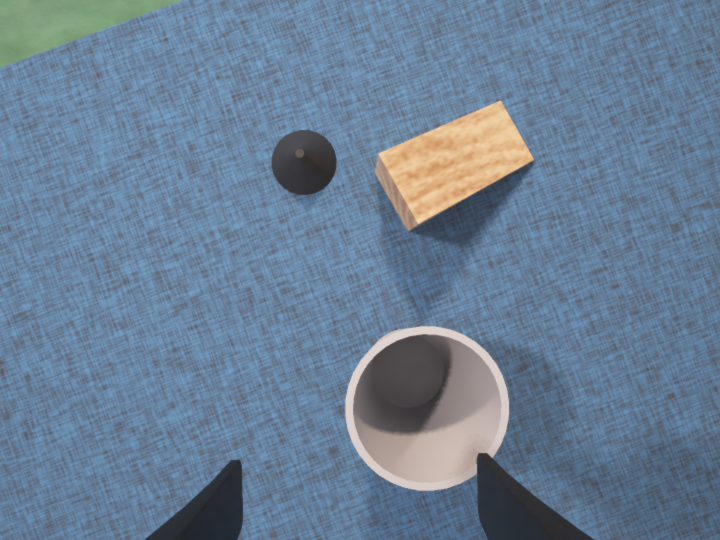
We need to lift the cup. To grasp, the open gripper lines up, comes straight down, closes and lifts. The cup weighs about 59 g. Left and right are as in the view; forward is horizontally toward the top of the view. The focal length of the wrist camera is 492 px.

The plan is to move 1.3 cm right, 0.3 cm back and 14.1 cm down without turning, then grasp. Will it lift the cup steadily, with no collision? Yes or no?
Yes

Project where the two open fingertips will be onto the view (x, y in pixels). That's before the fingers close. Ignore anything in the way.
(326, 379) and (436, 376)

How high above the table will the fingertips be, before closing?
4.5 cm
